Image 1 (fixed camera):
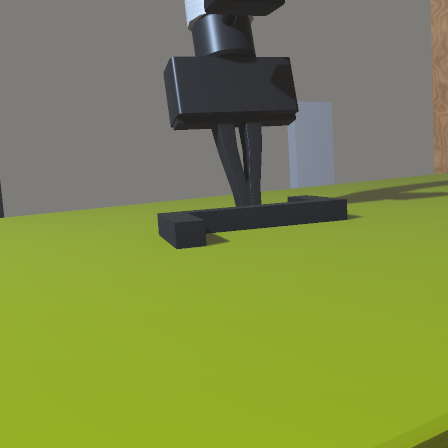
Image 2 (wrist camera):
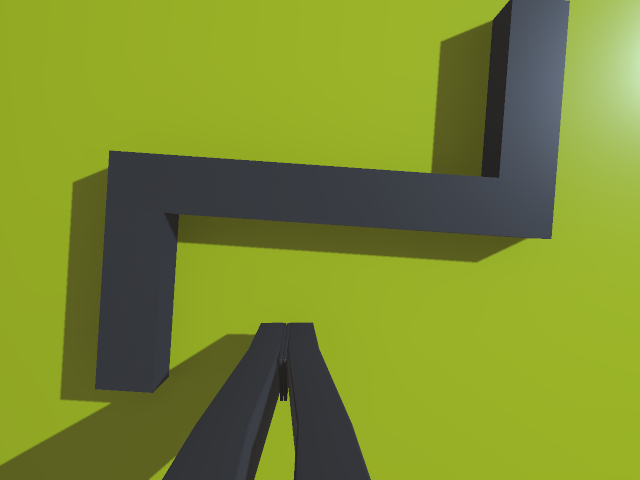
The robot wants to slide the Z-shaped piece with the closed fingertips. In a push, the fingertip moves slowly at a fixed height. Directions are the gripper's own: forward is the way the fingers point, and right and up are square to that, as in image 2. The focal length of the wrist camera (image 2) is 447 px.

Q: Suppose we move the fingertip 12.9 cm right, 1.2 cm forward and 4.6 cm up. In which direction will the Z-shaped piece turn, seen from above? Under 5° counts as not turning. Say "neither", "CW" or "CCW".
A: neither
